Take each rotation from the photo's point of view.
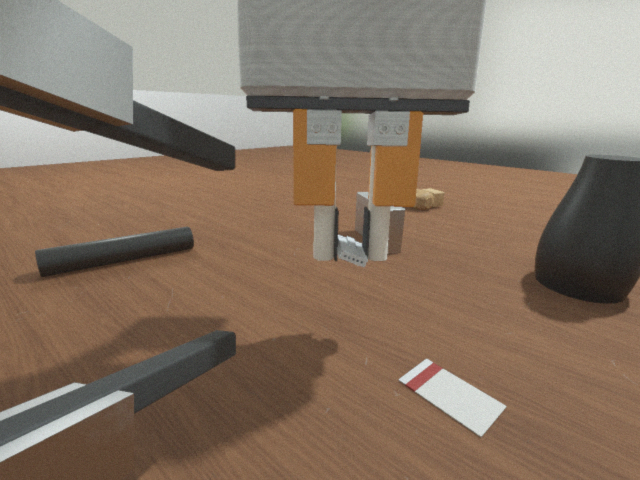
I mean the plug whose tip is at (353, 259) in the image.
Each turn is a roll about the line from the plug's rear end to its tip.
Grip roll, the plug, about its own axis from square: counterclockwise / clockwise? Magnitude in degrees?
21° clockwise
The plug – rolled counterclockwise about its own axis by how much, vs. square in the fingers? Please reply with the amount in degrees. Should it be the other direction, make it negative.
-21
